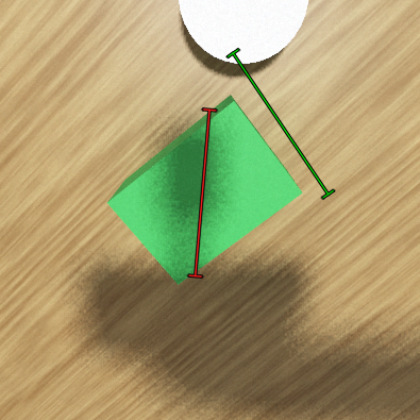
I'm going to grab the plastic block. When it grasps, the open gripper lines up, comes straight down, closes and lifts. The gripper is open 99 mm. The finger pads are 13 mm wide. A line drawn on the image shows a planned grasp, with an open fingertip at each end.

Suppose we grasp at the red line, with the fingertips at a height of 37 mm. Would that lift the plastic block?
No.
